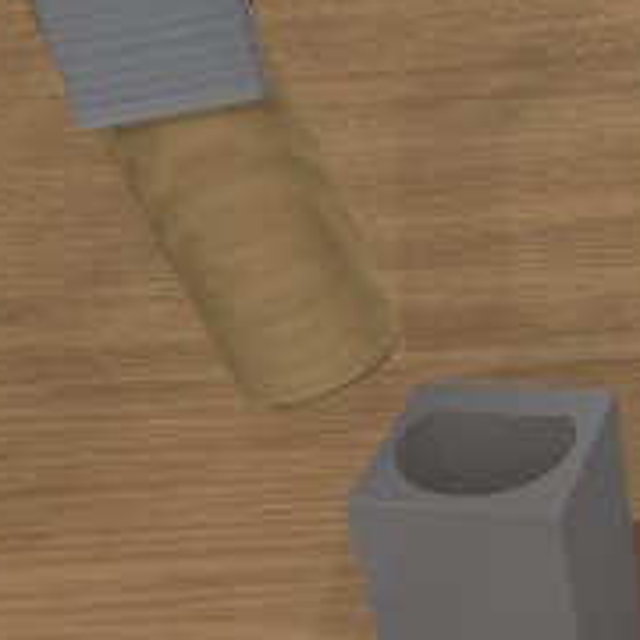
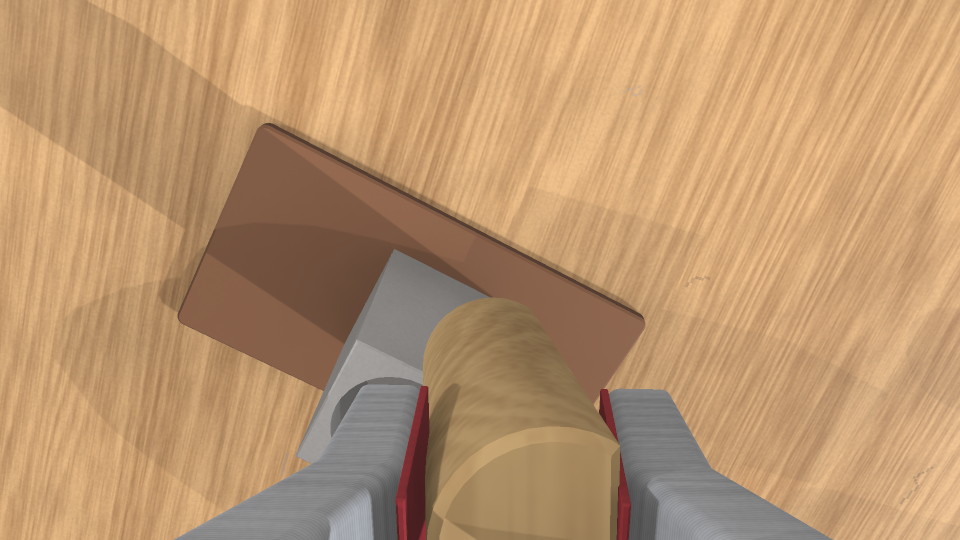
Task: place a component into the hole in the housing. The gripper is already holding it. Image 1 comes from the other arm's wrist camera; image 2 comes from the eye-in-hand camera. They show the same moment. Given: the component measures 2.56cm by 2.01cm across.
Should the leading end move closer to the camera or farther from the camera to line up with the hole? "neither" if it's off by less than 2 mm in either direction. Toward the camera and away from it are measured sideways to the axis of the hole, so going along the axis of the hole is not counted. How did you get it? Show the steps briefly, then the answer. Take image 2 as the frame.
Image 2: leading end at (491, 363), hole at (393, 433)
Image 1: leading end at (325, 364), hole at (484, 442)
Let g be the gap along the axis, d the offset away from image 2's camera, and s the offset to the right in image 2
s ≈ 16.6 mm
In image 2 it looks -16.7 mm out along the axis: 0.55 g + 0.83 d - 0.07 s = -16.7
In image 1 it looks 15.5 mm out along the axis: 0.84 g - 0.05 d + 0.54 s = 15.5
Solving: g = 6.4 mm, d = -23.0 mm
Final answer: Farther
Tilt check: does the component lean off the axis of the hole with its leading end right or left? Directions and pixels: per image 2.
Left
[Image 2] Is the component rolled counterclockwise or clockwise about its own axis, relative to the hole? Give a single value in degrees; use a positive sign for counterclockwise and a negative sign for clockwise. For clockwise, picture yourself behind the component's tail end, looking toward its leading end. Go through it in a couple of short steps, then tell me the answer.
Across its leading end, its midline runs from (444, 364) to (538, 362)
Matched to the hole, that would run from (449, 342) to (532, 383)
So it's rolled about 28° counterclockwise
Final answer: 28
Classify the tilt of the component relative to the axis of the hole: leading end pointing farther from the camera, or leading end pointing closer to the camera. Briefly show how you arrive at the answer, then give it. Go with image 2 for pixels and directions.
If it were straight, the component would be seen about 28° from end-on
It's seen about 16° from end-on
Its tail end leans 28 - 16 = 12° closer to the camera, so its leading end points farther from the camera
Final answer: Farther
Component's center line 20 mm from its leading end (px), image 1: (264, 245)
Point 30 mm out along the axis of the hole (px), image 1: (449, 250)
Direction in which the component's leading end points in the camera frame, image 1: [0.33, 0.80, 0.51]
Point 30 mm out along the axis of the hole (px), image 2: (368, 528)
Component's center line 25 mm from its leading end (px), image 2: (504, 405)
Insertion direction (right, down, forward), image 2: [0.04, -0.36, 0.93]
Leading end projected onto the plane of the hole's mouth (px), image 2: (492, 348)
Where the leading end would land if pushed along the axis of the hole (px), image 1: (334, 400)
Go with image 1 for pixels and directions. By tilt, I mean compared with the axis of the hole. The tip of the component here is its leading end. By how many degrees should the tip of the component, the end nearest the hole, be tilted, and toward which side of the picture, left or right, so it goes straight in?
12° to the left
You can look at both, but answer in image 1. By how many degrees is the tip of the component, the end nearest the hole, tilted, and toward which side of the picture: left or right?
12° to the right
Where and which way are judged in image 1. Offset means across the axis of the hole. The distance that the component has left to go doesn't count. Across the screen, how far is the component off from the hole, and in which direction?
19.9 mm to the left
